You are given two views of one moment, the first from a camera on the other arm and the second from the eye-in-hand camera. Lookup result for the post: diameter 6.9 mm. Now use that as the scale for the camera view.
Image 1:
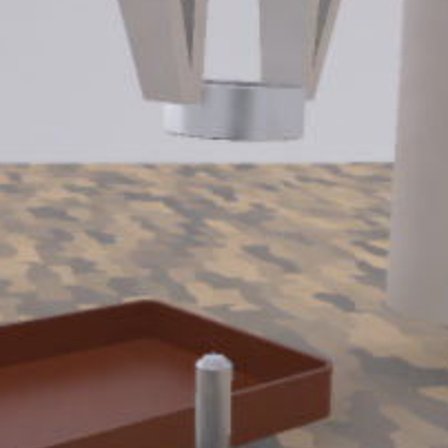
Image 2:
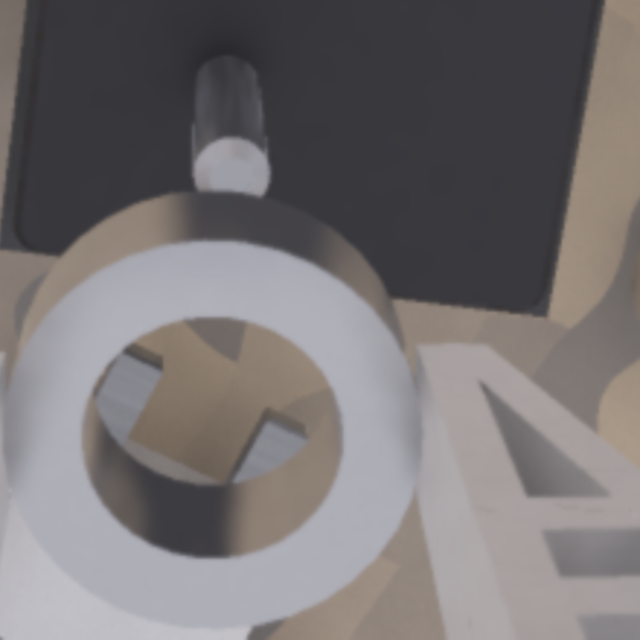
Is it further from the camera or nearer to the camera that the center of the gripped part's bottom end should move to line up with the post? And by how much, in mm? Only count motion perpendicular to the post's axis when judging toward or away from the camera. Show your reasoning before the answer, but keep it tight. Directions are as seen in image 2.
Image 2: leading end at [212, 373], post at [232, 179]
Image 1: leading end at [234, 133], post at [213, 357]
Let g be the gap along the axis, d the offset away from image 2's camera, and s the offset to the right in image 2
s ≈ -2.1 mm
In image 2 it looks 12.4 mm out along the axis: 0.34 g + 0.94 d + 0.02 s = 12.4
In image 1 it looks 41.0 mm out along the axis: 0.95 g + 0.22 d - 0.22 s = 41.0
Solving: g = 43.2 mm, d = -2.4 mm
Final answer: further, 2.4 mm

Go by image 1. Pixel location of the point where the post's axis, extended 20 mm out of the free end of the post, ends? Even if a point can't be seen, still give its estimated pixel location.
[215, 256]

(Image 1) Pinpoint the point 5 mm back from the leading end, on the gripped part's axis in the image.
[234, 105]

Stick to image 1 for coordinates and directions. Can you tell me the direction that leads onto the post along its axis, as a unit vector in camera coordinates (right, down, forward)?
[-0.05, 0.96, 0.29]

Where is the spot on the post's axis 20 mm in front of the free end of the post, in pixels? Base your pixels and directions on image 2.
[237, 265]

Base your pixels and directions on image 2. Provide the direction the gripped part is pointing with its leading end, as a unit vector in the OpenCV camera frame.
[0.01, -0.19, 0.98]

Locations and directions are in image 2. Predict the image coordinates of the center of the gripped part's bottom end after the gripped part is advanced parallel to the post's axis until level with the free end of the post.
[207, 157]

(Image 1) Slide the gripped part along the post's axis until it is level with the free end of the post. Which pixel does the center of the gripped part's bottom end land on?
[229, 357]
